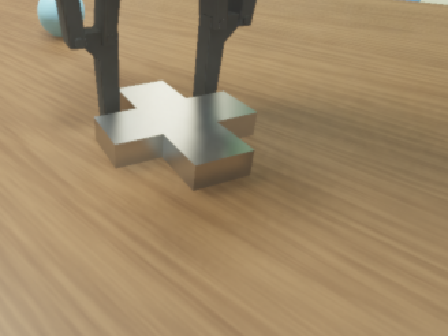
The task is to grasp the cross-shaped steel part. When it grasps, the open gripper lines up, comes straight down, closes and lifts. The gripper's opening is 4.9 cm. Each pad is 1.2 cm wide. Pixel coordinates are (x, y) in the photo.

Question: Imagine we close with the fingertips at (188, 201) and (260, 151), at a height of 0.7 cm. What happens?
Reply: It slips out as the fingers close.
